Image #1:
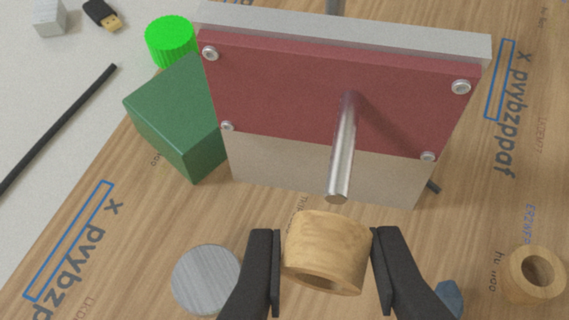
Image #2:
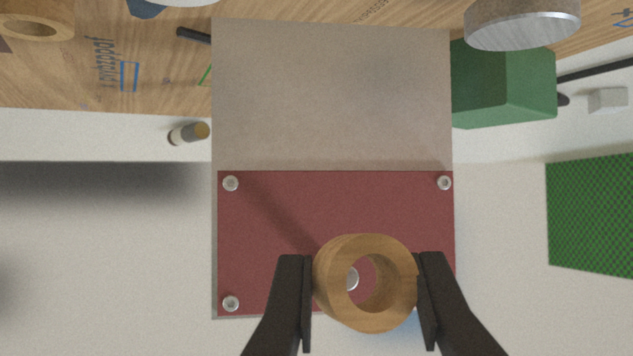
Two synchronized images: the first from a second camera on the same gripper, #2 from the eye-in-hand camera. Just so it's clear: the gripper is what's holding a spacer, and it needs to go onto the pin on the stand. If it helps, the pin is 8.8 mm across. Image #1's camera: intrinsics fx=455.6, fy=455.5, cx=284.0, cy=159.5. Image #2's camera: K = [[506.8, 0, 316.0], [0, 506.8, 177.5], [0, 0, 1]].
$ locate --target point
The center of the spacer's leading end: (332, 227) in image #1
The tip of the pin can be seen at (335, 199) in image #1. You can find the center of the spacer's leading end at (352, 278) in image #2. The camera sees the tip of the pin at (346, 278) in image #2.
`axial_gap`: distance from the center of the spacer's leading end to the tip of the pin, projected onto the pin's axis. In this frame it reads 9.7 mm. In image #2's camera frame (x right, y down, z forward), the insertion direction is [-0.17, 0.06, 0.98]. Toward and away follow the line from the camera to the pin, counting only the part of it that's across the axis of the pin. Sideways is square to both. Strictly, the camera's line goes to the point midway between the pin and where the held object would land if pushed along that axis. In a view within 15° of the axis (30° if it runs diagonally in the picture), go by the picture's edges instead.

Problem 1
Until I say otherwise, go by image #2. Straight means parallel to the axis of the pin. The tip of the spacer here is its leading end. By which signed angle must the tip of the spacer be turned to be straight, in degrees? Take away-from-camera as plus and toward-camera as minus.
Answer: +2°
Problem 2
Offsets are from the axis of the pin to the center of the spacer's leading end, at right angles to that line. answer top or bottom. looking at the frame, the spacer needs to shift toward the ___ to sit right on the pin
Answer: bottom
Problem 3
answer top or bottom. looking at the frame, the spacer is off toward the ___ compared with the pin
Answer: top
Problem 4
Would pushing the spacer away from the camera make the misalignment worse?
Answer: No
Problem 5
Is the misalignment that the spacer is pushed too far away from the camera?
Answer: No
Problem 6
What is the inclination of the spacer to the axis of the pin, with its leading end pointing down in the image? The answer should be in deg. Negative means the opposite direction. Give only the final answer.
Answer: +6
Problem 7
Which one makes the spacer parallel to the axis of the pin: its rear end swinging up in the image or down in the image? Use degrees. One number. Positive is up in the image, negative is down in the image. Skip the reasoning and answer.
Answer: -6
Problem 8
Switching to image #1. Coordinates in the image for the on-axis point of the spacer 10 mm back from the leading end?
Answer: (325, 254)
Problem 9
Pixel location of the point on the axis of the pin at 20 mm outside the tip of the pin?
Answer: (326, 253)
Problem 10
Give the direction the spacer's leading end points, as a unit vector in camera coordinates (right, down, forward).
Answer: [0.28, -0.86, 0.43]
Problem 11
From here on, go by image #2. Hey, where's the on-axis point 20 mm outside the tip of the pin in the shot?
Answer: (362, 287)
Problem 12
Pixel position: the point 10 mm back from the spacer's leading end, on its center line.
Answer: (362, 280)
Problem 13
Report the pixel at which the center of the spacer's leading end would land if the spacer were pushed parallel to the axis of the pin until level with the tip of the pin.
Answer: (345, 274)
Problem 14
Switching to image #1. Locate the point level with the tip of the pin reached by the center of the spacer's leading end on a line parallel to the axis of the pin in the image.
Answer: (336, 202)
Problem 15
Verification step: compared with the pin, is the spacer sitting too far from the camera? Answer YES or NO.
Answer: YES
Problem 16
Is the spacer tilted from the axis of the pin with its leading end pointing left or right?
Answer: Right
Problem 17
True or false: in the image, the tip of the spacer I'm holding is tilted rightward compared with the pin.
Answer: True
